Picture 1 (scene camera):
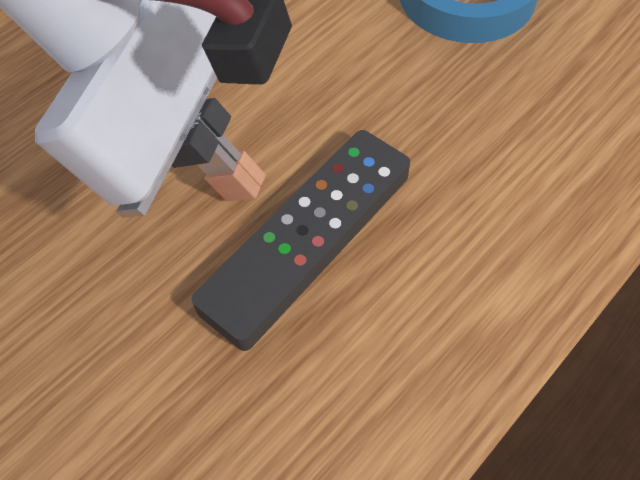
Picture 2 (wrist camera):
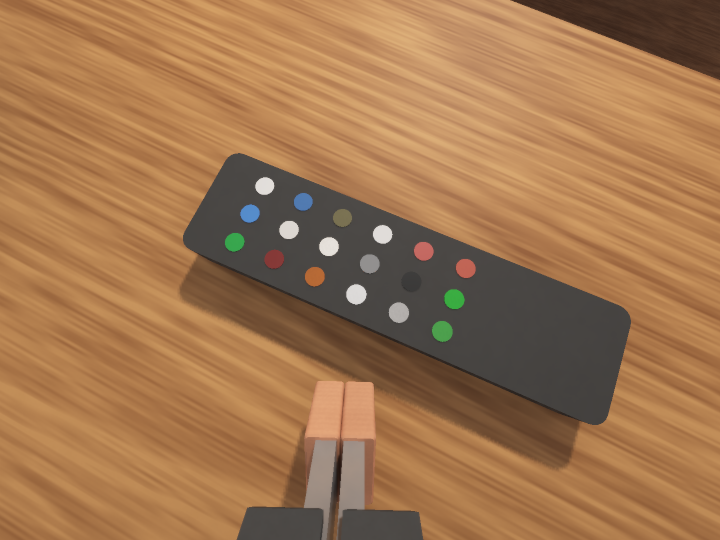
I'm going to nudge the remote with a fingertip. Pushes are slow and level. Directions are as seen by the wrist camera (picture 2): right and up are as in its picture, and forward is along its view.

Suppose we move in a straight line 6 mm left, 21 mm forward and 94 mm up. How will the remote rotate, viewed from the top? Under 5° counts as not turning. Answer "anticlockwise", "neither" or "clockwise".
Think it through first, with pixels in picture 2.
The push goes from [344, 411] to [331, 157].
In picture 2, it goes mostly up.
The center of mass is at [398, 281].
The push's line passes left of the center of mass.
Pushing up, left of the center of mass, turns it clockwise.
Answer: clockwise
